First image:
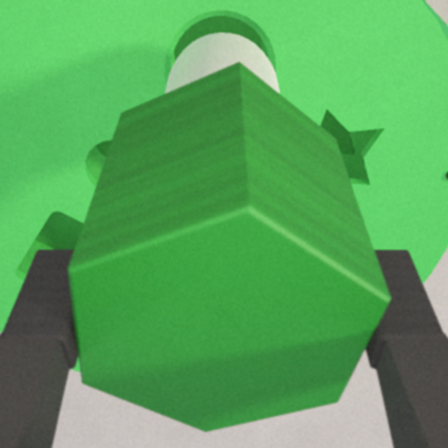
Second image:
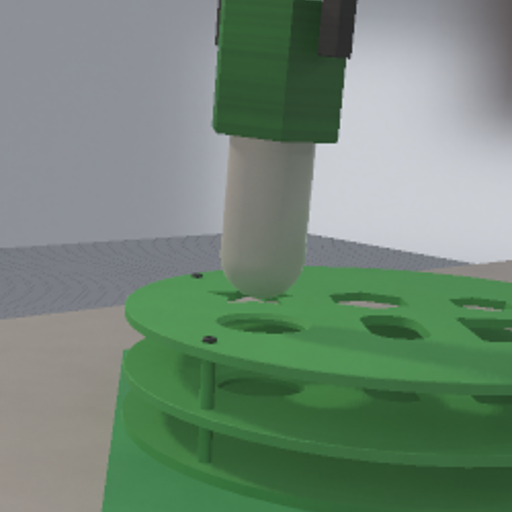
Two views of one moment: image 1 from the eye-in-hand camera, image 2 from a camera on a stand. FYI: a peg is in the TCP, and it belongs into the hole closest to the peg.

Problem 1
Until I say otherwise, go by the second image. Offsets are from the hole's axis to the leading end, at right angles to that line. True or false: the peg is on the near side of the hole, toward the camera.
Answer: True

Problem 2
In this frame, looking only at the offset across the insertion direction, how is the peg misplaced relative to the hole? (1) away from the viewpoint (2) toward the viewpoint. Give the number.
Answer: 2

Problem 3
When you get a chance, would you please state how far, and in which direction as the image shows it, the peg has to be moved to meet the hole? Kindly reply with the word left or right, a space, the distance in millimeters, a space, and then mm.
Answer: right 2 mm

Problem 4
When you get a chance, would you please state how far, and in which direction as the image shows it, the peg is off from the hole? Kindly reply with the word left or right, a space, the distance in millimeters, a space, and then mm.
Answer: left 2 mm

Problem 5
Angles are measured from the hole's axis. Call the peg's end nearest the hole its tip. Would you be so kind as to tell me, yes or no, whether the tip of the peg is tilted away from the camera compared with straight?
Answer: Yes

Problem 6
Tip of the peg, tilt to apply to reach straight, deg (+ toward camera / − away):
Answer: 2°

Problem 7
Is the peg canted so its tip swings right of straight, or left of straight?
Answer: Left

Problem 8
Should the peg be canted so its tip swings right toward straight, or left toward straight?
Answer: Right

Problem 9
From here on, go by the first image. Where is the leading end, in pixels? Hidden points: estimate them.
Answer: (222, 74)

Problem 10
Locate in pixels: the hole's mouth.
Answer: (220, 71)

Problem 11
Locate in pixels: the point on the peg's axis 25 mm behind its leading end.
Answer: (222, 110)

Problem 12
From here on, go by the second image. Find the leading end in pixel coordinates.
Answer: (259, 296)

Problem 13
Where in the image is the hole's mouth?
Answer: (263, 322)

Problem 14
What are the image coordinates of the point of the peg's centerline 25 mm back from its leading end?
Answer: (265, 230)

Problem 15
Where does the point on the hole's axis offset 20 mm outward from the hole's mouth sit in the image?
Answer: (266, 270)

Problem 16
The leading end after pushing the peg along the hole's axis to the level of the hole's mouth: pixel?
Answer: (257, 323)

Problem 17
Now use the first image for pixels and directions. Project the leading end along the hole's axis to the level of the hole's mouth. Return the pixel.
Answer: (220, 62)

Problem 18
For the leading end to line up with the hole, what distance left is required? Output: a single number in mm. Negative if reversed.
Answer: 1

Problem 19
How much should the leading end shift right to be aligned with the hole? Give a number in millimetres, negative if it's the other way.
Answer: -1
